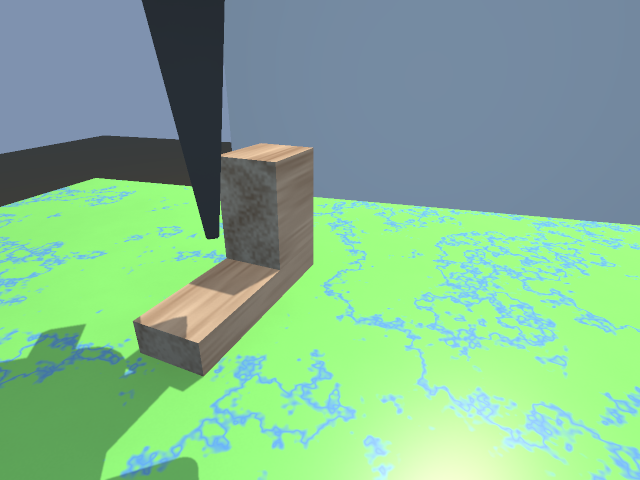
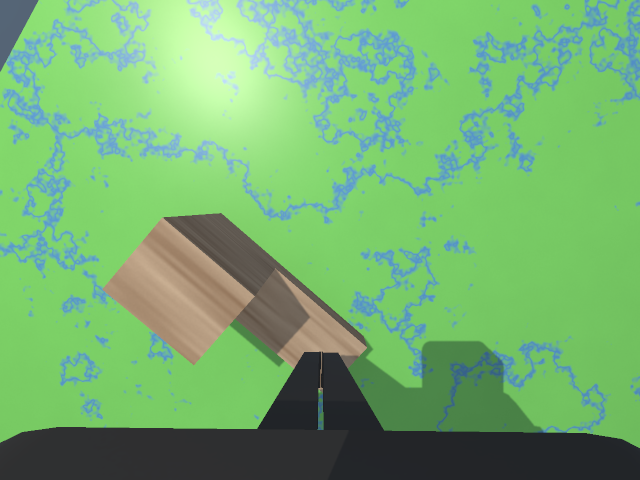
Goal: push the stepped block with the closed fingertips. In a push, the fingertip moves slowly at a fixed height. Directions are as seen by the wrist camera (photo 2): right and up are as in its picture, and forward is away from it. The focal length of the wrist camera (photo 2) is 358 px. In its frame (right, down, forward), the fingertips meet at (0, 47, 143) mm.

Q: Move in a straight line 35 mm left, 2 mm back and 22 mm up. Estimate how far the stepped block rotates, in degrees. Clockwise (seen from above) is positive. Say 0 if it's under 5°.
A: 0
